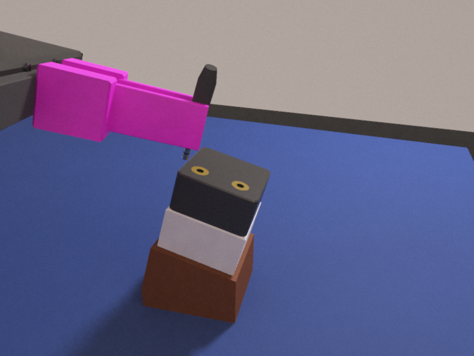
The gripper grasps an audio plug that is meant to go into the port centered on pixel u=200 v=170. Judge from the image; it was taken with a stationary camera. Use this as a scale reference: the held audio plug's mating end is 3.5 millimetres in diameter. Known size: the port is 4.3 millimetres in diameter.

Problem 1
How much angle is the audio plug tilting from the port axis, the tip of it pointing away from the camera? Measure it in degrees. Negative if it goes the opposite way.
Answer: 13
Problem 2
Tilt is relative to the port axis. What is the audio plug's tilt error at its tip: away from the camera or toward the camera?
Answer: The tip is off by 13° away from the camera.
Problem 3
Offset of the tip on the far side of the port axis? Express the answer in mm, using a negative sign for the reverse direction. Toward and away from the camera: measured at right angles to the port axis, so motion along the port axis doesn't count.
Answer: -2
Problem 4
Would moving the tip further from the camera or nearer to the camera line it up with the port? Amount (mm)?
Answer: Further, 2 mm
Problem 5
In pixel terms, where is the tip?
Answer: (184, 158)
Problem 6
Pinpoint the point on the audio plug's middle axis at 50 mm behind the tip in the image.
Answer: (208, 76)
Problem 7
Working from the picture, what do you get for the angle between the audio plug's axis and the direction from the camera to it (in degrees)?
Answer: 53°
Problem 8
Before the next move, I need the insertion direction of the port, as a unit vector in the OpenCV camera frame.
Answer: [-0.27, 0.86, 0.44]
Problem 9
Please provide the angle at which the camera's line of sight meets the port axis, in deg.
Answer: 64°
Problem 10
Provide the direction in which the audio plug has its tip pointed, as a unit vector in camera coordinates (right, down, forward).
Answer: [-0.30, 0.73, 0.62]
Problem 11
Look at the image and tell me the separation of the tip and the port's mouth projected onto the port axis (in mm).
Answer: 6 mm
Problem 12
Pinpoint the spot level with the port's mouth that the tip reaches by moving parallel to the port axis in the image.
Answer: (182, 168)
